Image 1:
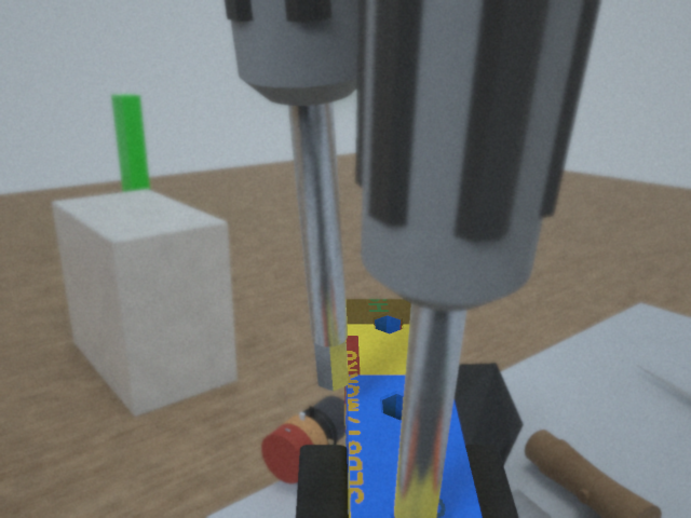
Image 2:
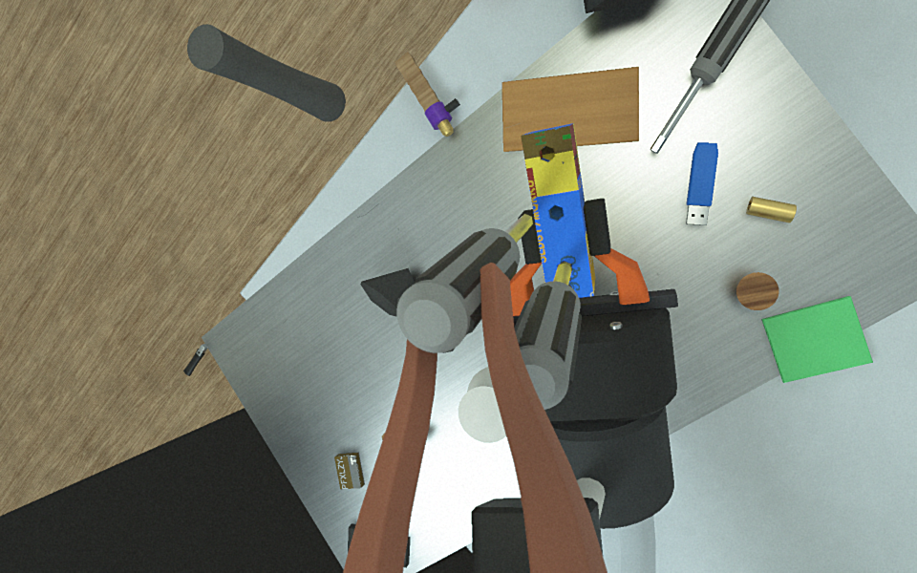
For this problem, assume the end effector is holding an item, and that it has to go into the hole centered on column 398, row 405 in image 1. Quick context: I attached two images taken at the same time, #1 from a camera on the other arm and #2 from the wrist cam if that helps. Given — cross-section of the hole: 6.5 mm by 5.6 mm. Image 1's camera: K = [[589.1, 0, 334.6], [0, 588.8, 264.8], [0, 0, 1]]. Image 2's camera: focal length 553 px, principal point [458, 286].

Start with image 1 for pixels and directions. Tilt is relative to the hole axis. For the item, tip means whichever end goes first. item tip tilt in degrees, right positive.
3
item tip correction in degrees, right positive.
-3
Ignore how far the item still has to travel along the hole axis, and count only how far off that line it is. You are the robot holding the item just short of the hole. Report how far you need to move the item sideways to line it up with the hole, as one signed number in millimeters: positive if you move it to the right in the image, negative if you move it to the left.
+12 mm
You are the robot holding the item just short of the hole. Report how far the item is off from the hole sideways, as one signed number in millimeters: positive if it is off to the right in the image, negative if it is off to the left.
-12 mm
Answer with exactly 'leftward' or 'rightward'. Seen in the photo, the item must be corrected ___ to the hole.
rightward
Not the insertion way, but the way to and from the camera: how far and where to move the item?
1 mm farther from the camera
